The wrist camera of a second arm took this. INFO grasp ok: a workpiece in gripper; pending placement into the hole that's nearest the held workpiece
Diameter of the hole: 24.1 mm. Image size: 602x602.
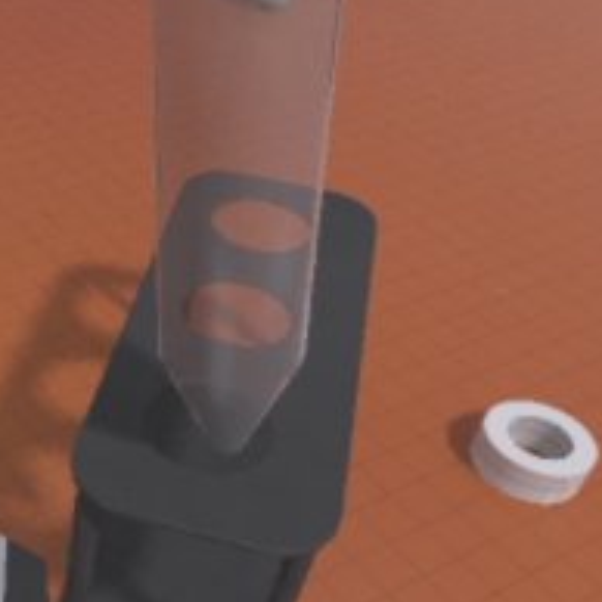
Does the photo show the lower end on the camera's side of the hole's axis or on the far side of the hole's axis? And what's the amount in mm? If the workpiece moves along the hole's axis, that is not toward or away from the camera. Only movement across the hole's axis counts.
Camera's side, 8.5 mm
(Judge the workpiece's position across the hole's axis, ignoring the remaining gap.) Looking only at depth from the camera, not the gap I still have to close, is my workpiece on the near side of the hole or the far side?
It's on the near side.
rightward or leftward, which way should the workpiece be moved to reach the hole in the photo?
leftward
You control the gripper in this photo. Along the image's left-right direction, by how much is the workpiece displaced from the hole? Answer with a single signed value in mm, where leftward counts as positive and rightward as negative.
-4.8 mm
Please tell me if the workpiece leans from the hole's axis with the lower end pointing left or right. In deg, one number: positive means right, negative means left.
9
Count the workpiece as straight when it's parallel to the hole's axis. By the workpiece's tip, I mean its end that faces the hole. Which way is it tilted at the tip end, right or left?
right
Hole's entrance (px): (204, 423)
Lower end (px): (226, 442)
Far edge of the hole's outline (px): (214, 383)
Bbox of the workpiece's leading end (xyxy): [209, 431, 243, 453]
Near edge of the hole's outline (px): (192, 465)
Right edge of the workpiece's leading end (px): (243, 444)
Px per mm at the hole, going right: 5.4
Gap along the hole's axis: 4.3 mm
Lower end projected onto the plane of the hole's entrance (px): (222, 459)
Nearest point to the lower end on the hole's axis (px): (208, 406)
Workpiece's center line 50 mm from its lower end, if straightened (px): (294, 190)
